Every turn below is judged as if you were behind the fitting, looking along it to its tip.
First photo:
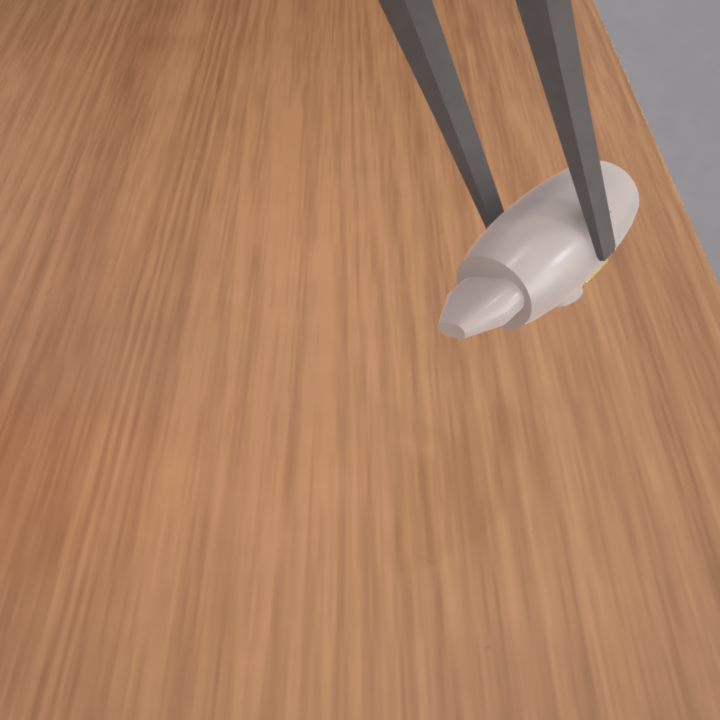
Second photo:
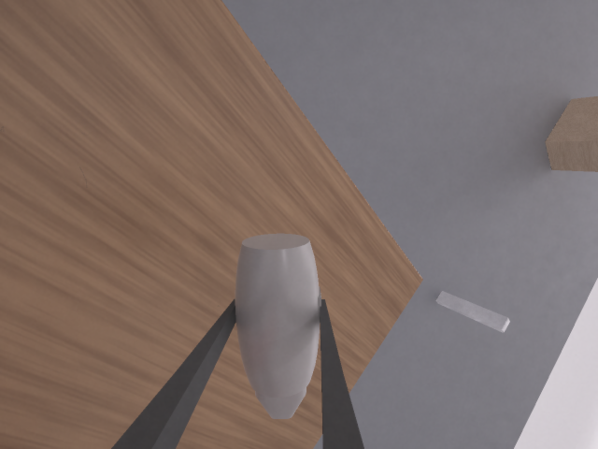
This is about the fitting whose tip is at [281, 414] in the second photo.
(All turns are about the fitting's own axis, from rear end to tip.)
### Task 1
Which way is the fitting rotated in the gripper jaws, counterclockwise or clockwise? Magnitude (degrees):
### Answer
3.0 degrees counterclockwise
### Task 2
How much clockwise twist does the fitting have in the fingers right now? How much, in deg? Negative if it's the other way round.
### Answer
-3.0
